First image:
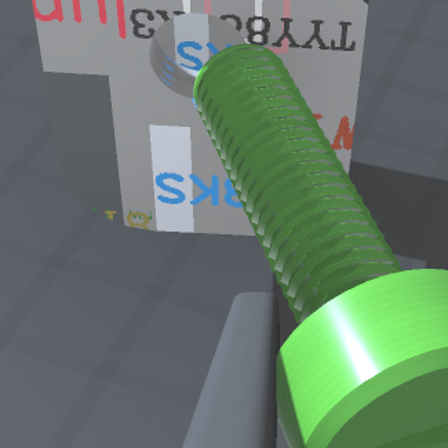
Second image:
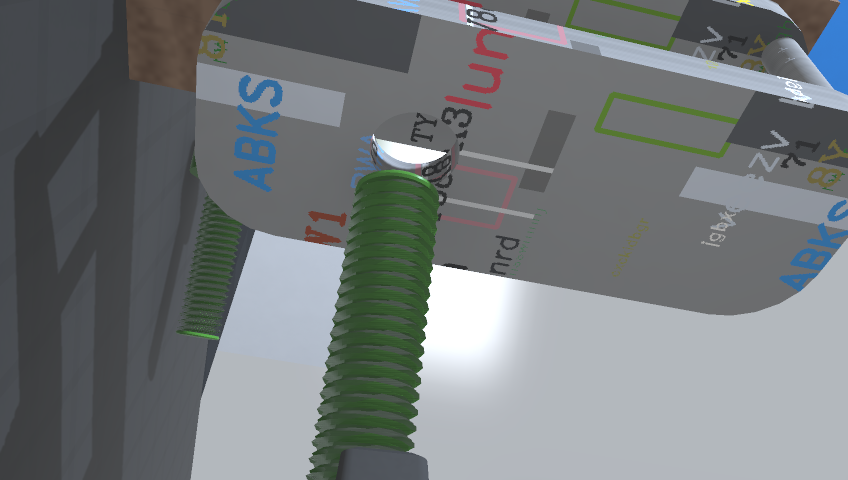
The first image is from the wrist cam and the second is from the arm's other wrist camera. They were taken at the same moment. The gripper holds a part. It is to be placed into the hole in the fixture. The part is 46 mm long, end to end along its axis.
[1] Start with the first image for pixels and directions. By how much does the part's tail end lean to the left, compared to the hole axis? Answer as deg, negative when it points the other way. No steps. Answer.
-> -21

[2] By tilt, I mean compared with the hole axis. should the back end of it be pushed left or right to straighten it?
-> left

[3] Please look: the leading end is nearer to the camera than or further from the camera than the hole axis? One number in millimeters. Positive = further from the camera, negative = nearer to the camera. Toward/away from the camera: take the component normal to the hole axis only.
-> 0.6

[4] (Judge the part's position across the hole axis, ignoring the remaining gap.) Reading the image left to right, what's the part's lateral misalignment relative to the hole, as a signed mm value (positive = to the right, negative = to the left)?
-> +4.2 mm
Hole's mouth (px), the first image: (199, 57)
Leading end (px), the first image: (238, 83)
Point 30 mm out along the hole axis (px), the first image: (170, 267)
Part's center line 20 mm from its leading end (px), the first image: (306, 213)
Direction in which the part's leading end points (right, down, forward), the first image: [-0.35, -0.73, 0.59]
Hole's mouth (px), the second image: (414, 151)
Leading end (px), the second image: (397, 192)
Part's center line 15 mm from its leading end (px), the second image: (381, 312)
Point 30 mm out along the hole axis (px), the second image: (403, 354)
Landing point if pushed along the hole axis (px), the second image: (398, 178)
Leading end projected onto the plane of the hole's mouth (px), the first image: (240, 68)

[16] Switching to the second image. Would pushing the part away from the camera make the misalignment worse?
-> Yes

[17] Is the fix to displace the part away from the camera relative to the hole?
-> No
